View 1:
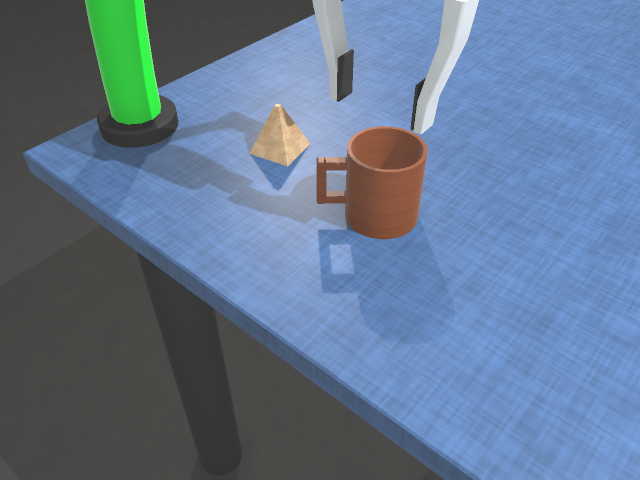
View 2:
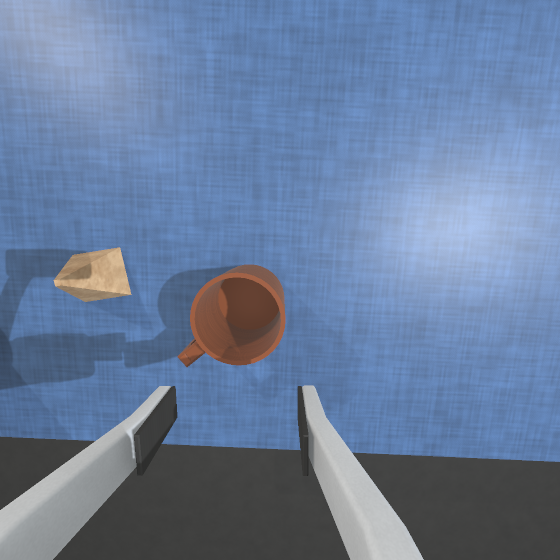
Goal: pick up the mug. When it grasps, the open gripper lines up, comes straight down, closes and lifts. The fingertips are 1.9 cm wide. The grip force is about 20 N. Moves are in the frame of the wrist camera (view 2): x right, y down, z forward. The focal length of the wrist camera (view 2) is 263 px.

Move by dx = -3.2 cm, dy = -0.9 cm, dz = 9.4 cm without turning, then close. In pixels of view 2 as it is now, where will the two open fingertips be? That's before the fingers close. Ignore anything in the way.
(181, 343) and (255, 343)

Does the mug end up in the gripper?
No

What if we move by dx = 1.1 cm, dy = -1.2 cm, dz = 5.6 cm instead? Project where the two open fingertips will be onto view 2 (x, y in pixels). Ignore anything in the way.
(219, 352) and (307, 352)

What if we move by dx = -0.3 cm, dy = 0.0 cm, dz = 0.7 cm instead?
(176, 396) and (291, 396)

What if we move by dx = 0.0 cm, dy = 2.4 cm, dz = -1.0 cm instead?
(169, 457) and (298, 457)

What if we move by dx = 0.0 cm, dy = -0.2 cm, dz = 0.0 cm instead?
(176, 397) and (297, 397)

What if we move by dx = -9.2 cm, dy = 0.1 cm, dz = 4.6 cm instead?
(75, 374) and (166, 374)

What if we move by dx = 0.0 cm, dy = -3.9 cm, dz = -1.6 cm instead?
(164, 338) and (299, 337)

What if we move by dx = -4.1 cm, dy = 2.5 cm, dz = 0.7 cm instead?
(111, 439) and (226, 439)

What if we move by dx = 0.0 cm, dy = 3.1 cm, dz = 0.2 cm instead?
(177, 455) and (296, 455)
